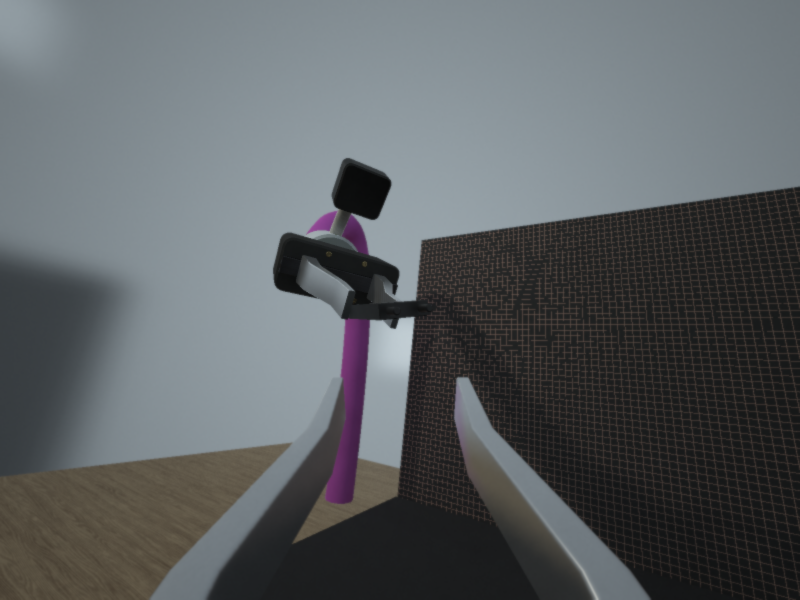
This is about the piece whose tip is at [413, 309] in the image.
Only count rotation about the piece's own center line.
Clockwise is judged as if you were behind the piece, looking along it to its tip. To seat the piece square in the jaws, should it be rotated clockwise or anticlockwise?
anticlockwise
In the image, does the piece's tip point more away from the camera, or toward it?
toward
